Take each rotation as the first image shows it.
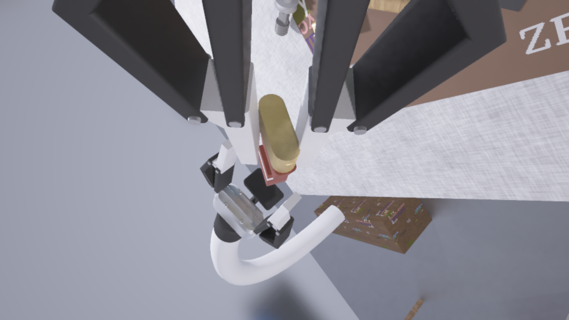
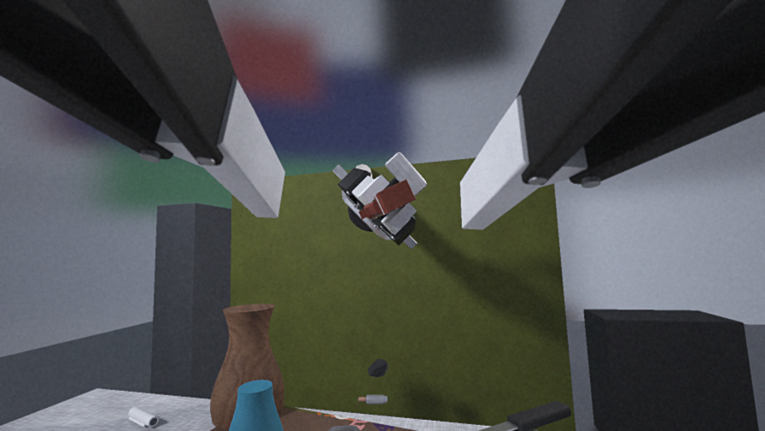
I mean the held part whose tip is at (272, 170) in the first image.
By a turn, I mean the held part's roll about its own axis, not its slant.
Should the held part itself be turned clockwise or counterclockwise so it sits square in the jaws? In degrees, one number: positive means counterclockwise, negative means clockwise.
-20
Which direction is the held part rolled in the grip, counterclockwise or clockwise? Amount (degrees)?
counterclockwise, 20°
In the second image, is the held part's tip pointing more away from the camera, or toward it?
toward
